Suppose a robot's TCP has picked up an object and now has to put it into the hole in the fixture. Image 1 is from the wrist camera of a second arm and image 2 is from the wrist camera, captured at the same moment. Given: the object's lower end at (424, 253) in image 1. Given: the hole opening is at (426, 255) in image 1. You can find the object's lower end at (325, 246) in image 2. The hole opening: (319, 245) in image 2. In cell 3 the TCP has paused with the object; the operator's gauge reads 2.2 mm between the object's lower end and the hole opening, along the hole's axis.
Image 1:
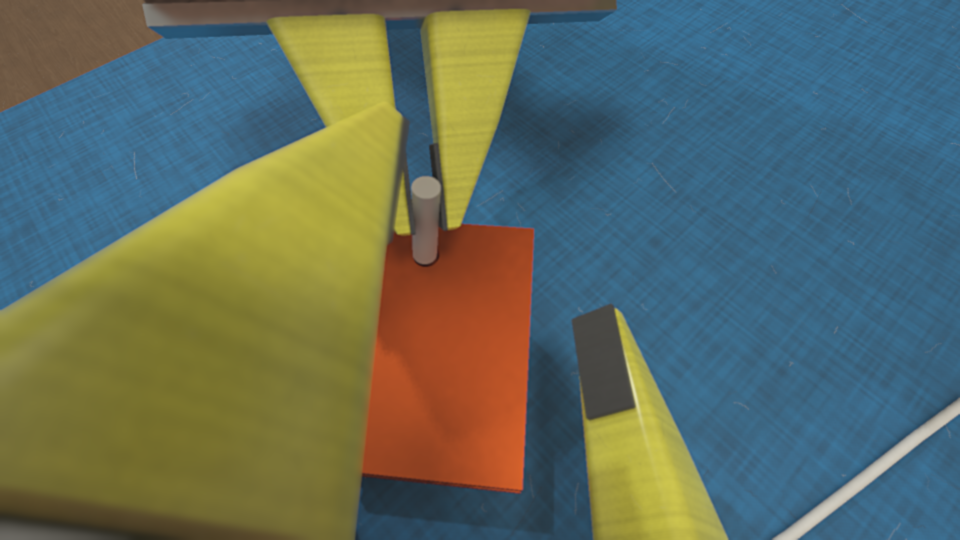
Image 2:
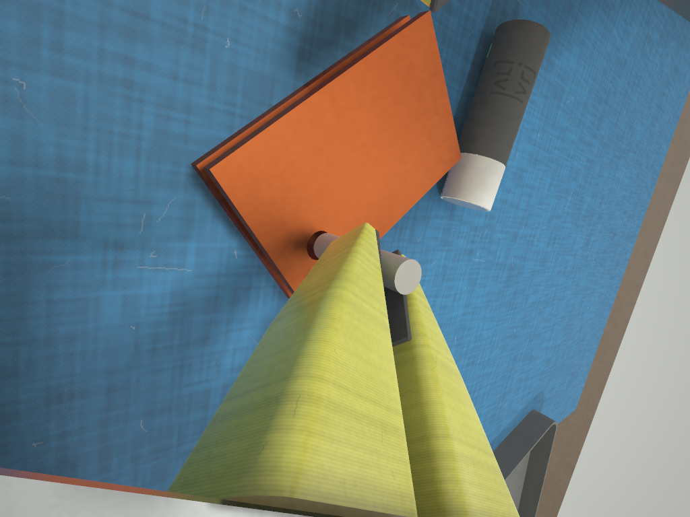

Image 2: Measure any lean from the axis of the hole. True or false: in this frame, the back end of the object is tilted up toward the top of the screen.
True

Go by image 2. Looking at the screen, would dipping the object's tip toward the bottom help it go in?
No

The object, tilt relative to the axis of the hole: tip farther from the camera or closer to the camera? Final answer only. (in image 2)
farther

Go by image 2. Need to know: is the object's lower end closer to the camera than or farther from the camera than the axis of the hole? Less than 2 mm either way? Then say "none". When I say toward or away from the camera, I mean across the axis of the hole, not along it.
none
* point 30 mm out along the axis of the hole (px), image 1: (414, 202)
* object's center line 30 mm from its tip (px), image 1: (425, 198)
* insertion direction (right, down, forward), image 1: [0.03, 0.51, 0.86]
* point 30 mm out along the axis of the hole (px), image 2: (394, 277)
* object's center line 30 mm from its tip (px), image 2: (394, 271)
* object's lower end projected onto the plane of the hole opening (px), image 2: (321, 244)
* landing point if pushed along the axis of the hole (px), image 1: (425, 257)
